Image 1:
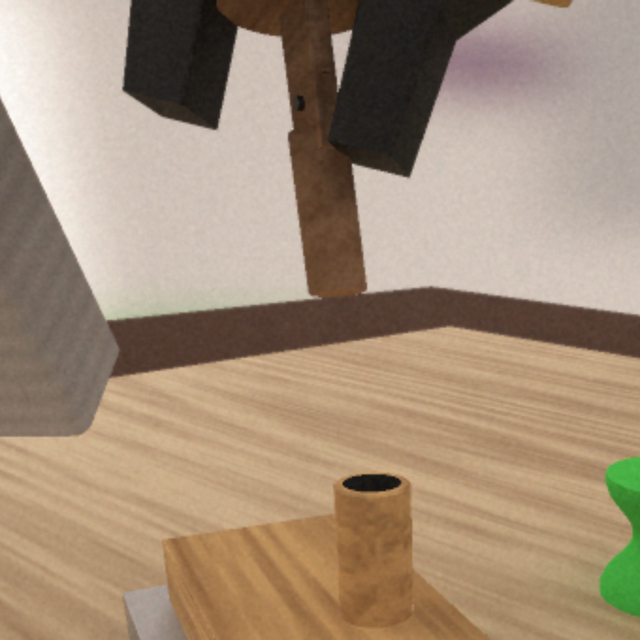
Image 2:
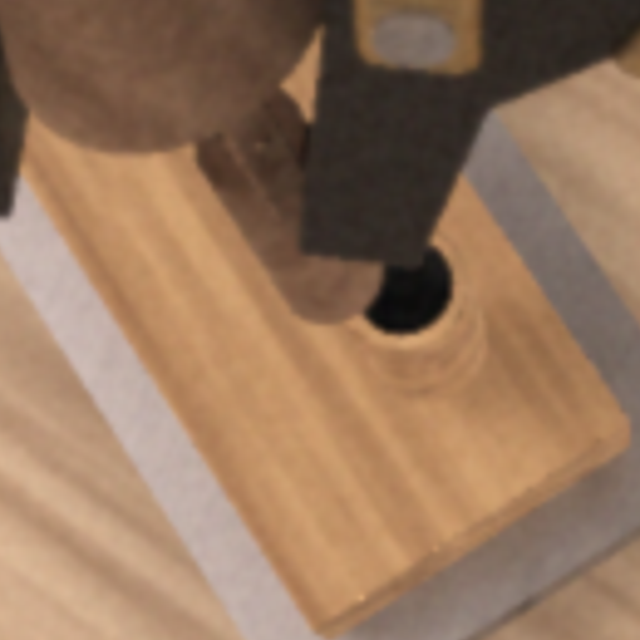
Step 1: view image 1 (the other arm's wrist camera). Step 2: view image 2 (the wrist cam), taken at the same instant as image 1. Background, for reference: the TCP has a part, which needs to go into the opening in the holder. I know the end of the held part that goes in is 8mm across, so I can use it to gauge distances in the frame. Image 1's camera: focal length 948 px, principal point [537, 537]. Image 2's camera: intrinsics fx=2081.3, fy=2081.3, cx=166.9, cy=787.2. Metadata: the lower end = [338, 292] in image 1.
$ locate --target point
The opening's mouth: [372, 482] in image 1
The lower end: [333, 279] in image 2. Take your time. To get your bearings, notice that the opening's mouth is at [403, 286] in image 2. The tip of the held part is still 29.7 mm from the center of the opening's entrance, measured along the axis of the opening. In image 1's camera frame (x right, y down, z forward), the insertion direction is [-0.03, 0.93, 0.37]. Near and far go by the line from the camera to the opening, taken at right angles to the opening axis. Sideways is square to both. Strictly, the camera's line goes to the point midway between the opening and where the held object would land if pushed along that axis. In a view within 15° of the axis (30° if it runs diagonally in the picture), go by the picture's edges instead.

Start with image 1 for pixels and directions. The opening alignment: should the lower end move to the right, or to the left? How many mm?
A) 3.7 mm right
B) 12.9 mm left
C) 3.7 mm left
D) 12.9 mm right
A
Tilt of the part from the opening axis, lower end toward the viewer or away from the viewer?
toward
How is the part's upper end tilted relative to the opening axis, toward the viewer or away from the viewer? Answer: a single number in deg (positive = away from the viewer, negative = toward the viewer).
14
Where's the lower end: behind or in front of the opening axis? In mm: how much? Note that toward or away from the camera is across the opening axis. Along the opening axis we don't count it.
in front, 6.5 mm
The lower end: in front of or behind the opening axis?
in front
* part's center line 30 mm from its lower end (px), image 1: [309, 62]
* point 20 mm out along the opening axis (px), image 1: [367, 354]
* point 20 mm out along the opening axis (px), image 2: [376, 222]
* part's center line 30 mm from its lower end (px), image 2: [204, 61]
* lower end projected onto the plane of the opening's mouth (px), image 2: [380, 365]
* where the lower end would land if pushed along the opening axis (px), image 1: [348, 497]
